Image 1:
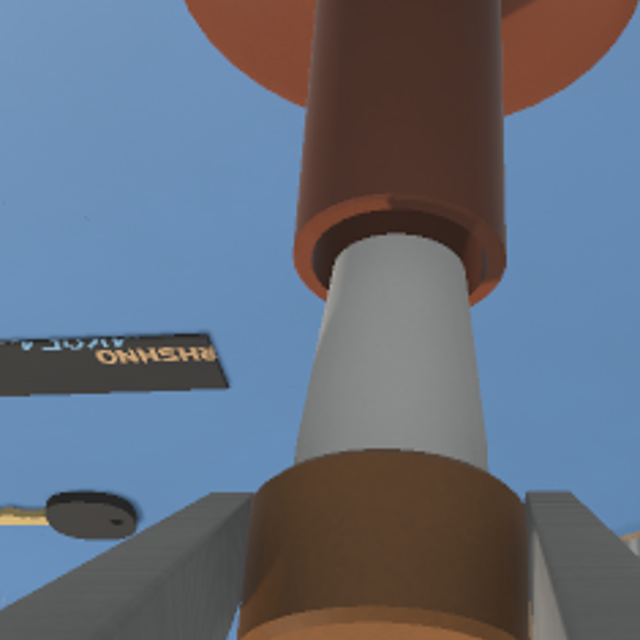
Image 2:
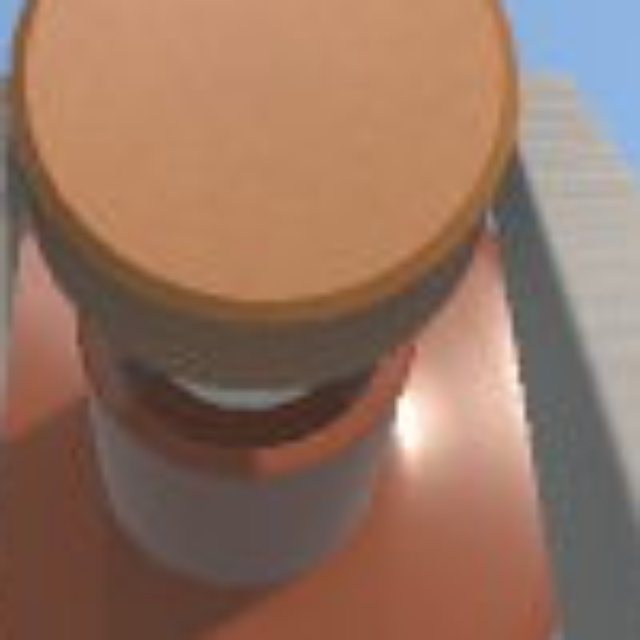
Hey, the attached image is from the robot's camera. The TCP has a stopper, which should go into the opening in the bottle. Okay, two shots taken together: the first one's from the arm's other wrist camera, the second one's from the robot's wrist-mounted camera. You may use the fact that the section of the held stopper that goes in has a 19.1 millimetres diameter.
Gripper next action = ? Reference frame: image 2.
It's lined up and straight, so guide it straight in.
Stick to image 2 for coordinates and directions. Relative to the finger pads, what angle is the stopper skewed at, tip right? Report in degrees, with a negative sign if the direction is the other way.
-1
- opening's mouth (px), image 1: (399, 264)
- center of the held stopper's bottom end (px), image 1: (399, 274)
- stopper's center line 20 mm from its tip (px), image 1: (392, 436)
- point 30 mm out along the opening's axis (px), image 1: (391, 515)
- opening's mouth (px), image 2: (247, 313)
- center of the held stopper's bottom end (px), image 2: (247, 306)
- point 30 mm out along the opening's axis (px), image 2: (254, 171)
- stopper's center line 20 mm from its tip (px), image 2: (254, 216)
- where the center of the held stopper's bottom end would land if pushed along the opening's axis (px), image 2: (247, 311)
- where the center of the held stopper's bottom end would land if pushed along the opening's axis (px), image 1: (399, 265)
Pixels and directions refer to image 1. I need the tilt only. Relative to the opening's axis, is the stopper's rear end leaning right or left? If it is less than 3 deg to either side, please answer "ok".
ok
